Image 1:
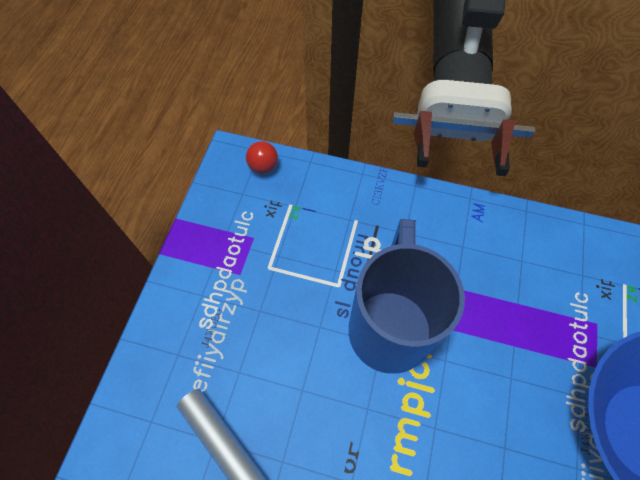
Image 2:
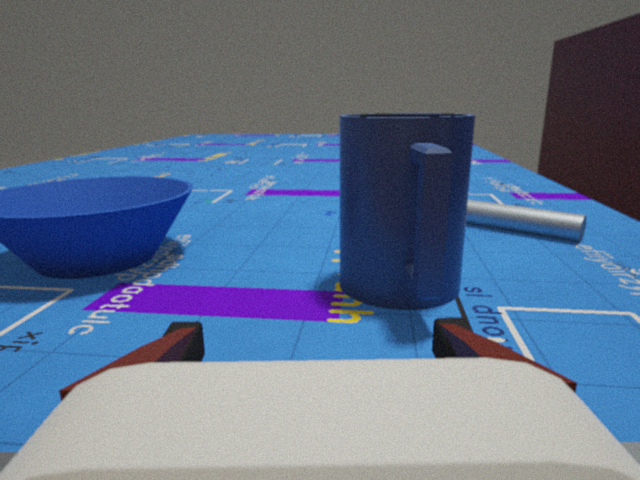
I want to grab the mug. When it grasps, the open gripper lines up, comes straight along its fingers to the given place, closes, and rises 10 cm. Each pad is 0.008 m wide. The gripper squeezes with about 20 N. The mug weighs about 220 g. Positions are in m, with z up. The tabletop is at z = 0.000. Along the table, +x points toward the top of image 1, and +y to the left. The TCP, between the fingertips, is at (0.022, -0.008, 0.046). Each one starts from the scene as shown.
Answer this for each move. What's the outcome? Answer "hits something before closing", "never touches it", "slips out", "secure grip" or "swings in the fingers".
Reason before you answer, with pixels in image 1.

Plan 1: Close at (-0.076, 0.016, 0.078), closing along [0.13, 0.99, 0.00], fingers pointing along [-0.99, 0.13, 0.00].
Open fingertips: (417, 246) and (502, 256)
Their height above the table: 0.078 m
Way in: a finger hits the mug at (412, 229).
Answer: hits something before closing

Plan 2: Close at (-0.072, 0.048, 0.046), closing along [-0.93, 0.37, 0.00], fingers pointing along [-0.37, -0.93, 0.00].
Open fingertips: (399, 297) and (421, 231)
Their height above the table: 0.046 m
Way in: a finger hits the mug at (358, 291).
Answer: hits something before closing
